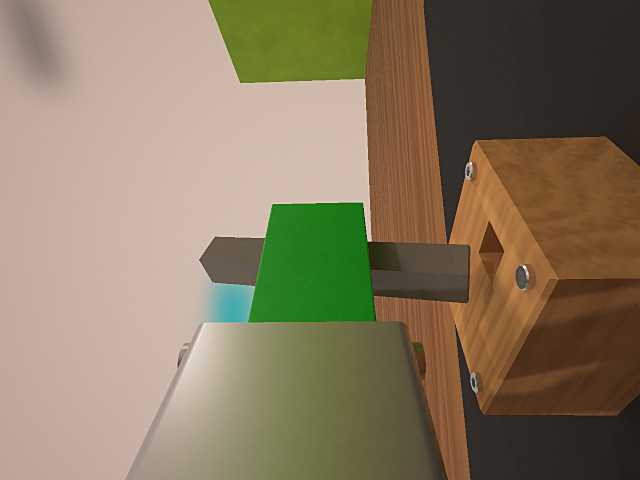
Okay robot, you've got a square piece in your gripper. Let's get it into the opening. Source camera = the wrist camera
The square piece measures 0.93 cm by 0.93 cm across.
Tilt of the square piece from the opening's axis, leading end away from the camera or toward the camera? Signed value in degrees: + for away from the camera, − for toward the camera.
-18

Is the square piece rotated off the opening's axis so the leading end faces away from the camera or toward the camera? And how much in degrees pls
toward, 18°

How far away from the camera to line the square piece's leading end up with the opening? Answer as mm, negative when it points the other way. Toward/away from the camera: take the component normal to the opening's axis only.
-1

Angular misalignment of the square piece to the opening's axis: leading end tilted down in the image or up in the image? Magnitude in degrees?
down, 4°

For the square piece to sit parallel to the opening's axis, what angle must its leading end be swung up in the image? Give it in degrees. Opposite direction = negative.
4
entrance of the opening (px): [490, 252]
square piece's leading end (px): [469, 274]
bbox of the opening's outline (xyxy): [478, 219, 504, 284]
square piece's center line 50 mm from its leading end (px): [271, 262]
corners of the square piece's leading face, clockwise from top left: [470, 247], [469, 275], [468, 300], [469, 273]
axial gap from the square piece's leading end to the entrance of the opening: 5 mm
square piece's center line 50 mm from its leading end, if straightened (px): [249, 276]
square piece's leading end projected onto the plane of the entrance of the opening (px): [490, 273]
